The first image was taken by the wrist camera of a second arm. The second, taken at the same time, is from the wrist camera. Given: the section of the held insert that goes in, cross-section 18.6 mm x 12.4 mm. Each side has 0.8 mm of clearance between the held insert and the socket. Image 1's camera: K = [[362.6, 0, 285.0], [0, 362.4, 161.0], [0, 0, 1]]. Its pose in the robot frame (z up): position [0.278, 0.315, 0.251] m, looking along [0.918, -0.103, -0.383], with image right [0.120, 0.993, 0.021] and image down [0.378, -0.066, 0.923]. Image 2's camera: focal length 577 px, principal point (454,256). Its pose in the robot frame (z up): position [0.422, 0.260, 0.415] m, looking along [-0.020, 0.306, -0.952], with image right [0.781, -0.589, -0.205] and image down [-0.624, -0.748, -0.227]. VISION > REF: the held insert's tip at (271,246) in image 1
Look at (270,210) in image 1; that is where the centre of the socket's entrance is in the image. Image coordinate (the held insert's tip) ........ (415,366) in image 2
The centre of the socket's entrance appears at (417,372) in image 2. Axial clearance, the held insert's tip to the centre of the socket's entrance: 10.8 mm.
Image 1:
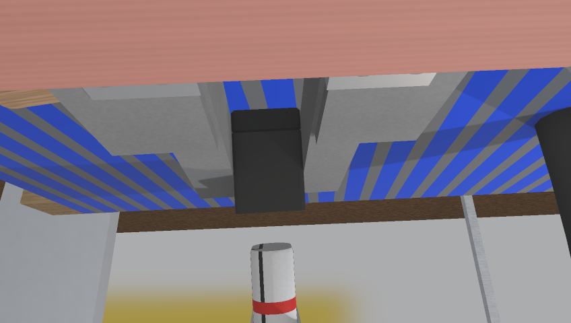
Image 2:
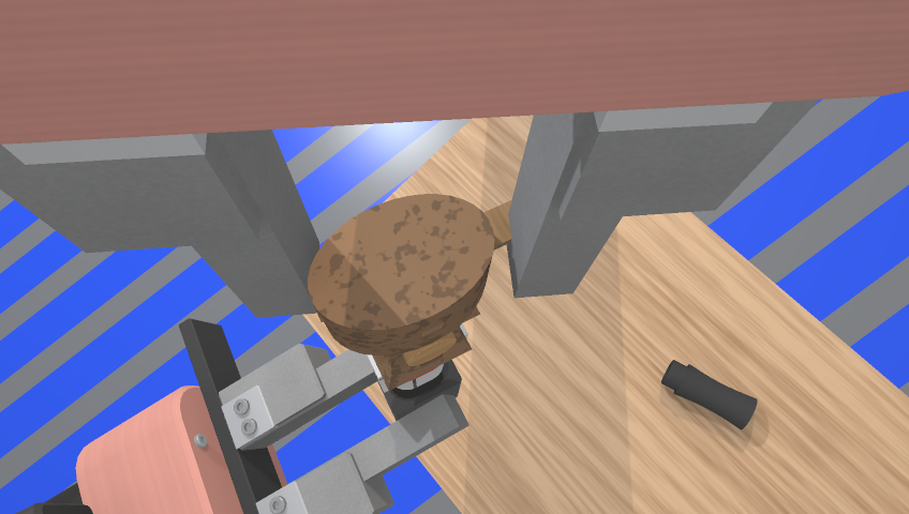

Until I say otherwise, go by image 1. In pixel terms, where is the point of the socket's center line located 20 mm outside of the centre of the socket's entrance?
(274,277)

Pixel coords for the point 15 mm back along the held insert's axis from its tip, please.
(274,298)

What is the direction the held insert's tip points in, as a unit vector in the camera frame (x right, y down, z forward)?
[-0.06, -0.99, 0.09]

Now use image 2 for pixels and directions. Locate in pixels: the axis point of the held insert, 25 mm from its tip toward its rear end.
(413,346)

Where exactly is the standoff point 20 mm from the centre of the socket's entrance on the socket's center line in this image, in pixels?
(415,358)

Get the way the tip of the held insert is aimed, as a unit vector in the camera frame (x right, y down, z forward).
[-0.03, 0.40, 0.91]

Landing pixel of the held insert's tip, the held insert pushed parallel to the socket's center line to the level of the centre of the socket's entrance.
(416,374)

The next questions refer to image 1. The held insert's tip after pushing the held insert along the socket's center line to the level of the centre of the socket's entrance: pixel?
(269,210)

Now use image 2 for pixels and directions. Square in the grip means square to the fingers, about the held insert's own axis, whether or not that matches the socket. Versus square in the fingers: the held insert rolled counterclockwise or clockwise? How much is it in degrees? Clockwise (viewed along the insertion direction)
counterclockwise, 22°

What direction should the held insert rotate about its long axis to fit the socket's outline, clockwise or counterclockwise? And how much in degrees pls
0°

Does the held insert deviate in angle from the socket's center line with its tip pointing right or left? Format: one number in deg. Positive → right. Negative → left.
0

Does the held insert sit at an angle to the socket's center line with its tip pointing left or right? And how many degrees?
0°

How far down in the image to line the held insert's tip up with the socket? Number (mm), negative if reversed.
-0.5
